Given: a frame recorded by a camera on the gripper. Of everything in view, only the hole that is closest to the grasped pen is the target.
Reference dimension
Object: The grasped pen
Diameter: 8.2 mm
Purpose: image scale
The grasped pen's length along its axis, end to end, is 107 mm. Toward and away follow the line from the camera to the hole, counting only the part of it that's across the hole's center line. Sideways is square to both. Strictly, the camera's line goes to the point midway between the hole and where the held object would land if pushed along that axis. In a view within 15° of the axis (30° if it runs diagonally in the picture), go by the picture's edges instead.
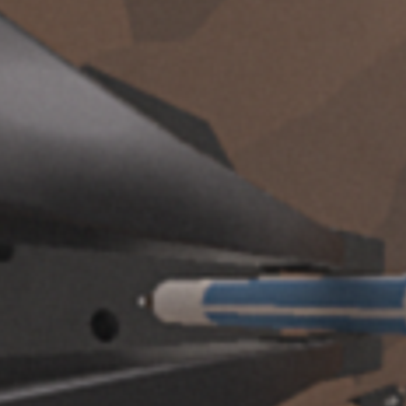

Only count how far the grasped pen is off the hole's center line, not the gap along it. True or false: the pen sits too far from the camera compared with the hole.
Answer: False
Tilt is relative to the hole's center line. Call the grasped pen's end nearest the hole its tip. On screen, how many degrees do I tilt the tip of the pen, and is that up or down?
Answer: 11.0°, down
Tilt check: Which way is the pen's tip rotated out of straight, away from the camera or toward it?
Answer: The tip is rotated 14.1° away from the camera.
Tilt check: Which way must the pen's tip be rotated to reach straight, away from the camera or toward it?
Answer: The tip must be rotated 14.1° toward the camera.
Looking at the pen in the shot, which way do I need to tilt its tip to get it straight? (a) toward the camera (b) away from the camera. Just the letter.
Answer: a
